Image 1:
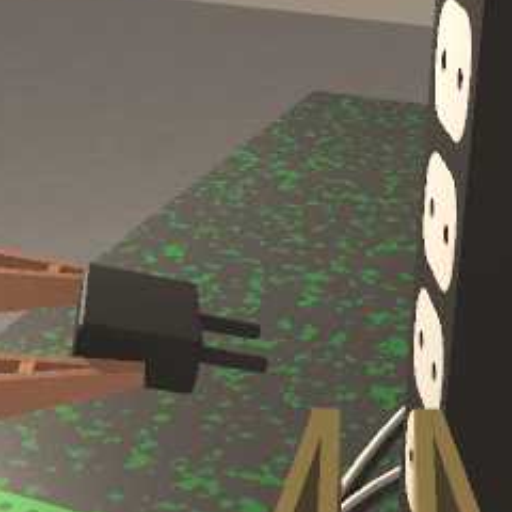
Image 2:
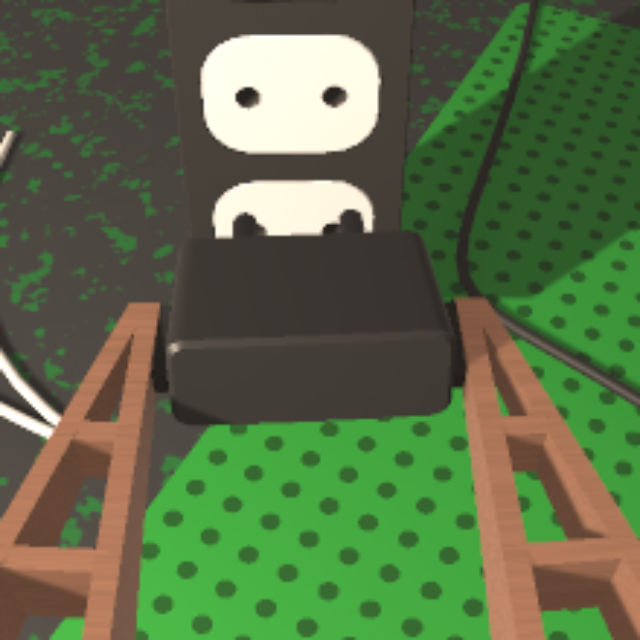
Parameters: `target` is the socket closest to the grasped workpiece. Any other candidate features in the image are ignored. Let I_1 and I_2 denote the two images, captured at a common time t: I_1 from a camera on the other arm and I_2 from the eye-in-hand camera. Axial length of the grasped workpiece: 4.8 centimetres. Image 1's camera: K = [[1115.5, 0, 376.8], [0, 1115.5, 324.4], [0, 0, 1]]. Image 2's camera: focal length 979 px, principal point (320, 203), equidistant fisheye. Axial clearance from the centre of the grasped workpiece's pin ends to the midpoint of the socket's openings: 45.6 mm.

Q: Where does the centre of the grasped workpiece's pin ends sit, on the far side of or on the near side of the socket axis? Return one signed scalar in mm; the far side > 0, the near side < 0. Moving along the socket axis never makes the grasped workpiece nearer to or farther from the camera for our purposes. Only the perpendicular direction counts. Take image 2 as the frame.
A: -4
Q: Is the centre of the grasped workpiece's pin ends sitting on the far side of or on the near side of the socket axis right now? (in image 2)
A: Near side
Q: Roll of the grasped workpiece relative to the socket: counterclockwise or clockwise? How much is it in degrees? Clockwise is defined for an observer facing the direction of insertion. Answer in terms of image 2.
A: 0 degrees
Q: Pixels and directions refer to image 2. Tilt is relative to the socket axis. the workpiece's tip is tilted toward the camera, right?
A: no
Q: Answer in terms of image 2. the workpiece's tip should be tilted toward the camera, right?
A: yes
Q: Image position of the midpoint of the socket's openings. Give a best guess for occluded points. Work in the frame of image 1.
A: (427, 355)
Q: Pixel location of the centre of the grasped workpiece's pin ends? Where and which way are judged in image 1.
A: (262, 348)
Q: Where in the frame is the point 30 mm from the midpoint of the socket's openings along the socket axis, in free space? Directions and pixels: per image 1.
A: (319, 357)
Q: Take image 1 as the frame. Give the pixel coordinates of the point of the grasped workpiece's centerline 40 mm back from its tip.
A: (111, 322)
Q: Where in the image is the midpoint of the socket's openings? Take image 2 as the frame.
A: (291, 97)
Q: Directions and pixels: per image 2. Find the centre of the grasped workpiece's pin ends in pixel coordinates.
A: (297, 220)
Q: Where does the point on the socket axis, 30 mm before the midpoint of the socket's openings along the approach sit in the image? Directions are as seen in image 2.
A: (290, 183)
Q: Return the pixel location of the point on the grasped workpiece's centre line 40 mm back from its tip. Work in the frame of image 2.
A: (309, 348)
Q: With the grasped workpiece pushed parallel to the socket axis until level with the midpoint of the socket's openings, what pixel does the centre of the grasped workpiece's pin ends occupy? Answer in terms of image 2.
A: (297, 82)
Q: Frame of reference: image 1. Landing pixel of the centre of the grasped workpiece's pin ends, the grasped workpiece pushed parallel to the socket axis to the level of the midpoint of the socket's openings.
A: (429, 345)
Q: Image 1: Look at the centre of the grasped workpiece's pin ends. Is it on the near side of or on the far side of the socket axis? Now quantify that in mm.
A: Near side, 3 mm
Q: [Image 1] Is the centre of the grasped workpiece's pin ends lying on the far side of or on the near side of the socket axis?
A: Near side
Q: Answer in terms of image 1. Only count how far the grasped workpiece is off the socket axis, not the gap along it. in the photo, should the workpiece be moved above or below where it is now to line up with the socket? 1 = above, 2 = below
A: 2
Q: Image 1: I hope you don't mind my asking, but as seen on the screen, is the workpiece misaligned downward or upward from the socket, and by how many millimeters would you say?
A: Upward, 3 mm
